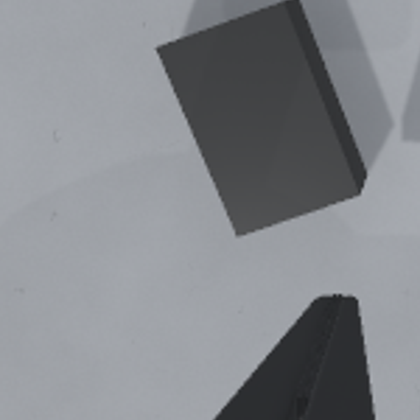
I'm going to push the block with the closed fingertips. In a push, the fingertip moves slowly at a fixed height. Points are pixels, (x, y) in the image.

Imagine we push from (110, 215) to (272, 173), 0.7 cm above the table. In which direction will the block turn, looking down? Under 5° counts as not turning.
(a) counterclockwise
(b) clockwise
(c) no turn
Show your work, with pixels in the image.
In the image, it goes mostly right.
The center of mass is at (268, 114).
The push's line passes below the center of mass.
Pushing right, below the center of mass, turns it counterclockwise.
Answer: a
